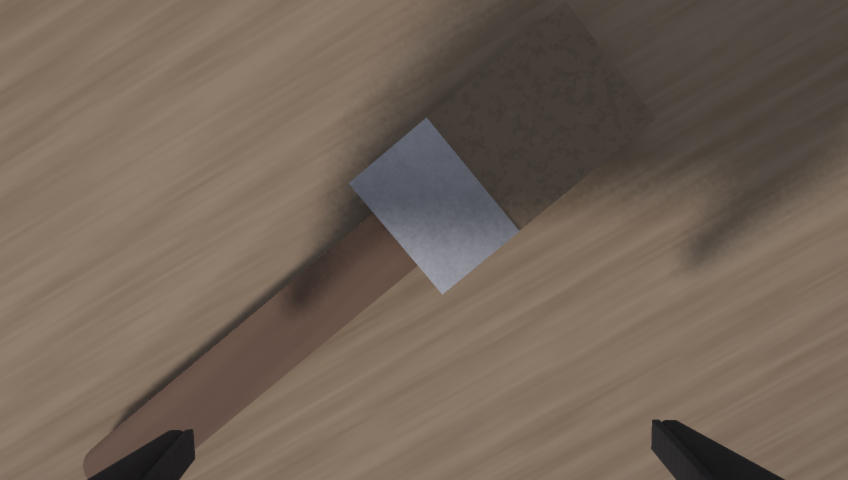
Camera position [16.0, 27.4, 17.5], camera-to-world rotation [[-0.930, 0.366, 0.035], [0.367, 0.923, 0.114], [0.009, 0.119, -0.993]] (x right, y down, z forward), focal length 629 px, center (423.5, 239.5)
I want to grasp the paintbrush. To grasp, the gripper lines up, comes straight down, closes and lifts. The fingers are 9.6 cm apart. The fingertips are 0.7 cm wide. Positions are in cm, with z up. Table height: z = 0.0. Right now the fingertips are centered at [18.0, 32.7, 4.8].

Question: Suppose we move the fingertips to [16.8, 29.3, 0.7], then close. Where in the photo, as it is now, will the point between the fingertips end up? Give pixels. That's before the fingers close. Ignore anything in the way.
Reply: [417, 241]

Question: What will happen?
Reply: It's held firmly, and lifts cleanly.

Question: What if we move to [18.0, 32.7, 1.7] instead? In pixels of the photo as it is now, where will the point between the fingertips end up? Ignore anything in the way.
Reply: [422, 386]

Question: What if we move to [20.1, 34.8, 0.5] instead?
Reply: [380, 463]

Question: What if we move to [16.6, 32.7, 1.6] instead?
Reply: [473, 365]

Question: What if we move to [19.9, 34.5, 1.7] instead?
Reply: [379, 473]

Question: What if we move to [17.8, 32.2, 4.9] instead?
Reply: [423, 414]

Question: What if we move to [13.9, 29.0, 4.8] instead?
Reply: [542, 201]
